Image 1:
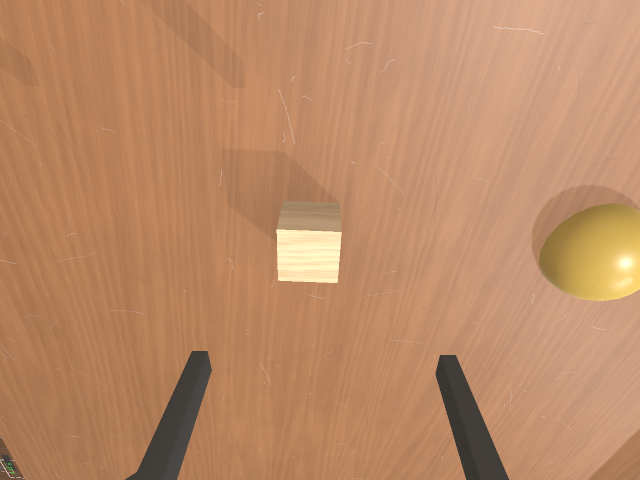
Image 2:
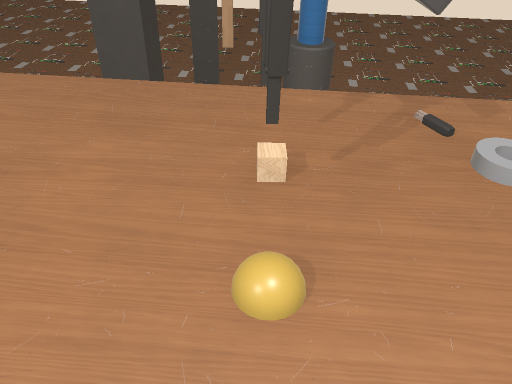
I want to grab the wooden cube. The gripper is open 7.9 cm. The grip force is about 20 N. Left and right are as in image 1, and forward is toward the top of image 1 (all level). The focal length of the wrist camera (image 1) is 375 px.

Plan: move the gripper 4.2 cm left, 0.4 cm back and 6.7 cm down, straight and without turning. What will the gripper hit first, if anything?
The wooden cube

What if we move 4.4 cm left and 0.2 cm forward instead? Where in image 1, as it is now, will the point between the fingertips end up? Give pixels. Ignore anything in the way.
[195, 358]

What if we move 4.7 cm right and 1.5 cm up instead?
[473, 403]
